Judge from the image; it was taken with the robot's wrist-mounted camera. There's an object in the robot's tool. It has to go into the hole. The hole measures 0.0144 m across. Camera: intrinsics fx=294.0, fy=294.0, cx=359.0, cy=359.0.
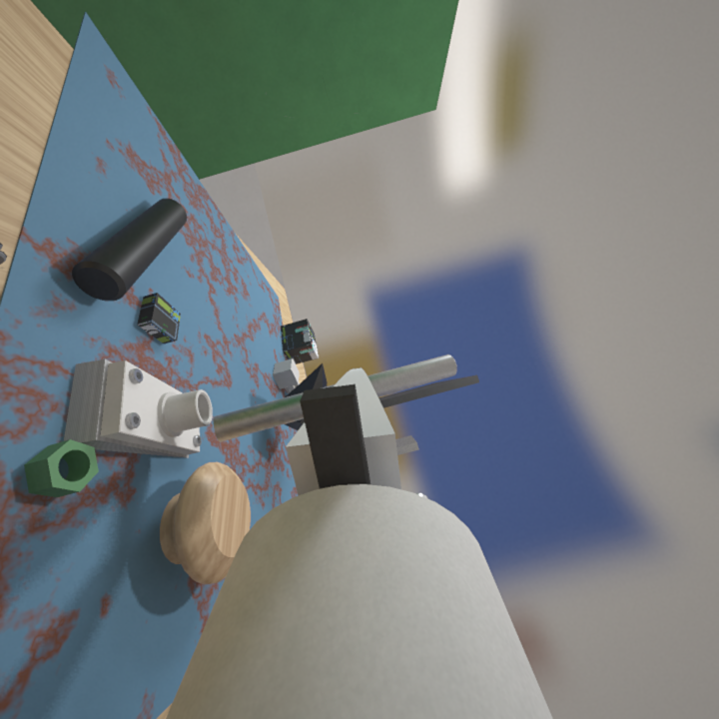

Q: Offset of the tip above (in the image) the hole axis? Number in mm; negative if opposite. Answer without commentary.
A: -12
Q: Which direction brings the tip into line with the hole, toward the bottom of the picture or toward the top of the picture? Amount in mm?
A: 12 mm up
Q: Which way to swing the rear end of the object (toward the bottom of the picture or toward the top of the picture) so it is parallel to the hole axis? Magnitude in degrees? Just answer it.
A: 3 degrees down
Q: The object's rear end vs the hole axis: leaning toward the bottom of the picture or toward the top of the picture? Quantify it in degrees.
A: 3 degrees up
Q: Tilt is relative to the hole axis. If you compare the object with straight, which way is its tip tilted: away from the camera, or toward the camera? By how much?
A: Toward the camera, 7 degrees
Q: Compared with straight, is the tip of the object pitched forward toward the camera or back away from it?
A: The tip is pitched forward toward the camera.
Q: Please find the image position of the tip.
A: x=217, y=429
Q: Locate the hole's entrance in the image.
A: x=204, y=407
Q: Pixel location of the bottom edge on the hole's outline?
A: x=207, y=421
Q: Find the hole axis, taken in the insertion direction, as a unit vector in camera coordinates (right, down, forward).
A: [-0.97, 0.20, -0.12]
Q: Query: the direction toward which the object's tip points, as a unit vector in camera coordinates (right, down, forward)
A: [-0.94, 0.23, -0.24]
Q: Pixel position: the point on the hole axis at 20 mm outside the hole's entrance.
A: x=244, y=399
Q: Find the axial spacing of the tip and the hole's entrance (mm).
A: 5
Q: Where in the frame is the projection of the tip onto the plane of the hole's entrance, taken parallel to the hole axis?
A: x=207, y=431
